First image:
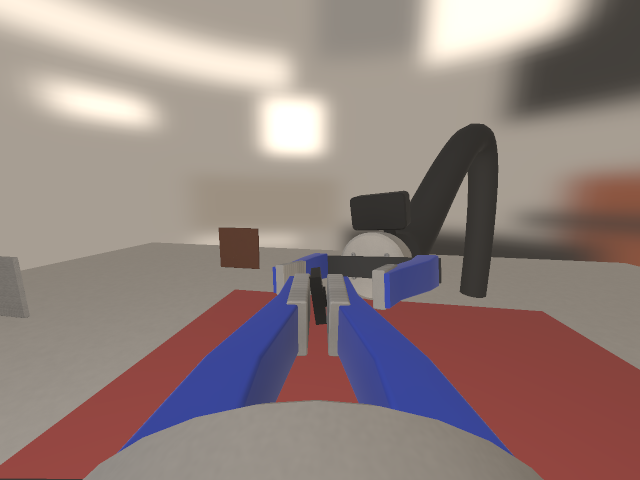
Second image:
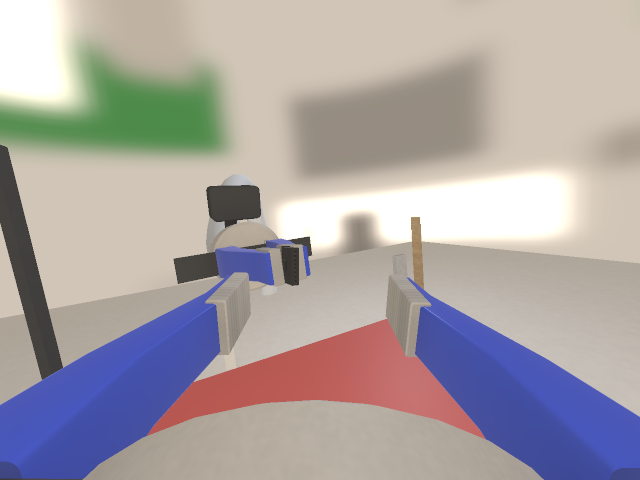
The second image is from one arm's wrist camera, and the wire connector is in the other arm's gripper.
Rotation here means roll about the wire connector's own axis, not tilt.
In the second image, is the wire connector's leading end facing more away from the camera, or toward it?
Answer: Toward
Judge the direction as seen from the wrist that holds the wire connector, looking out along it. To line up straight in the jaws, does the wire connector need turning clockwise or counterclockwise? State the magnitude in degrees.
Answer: 8° clockwise
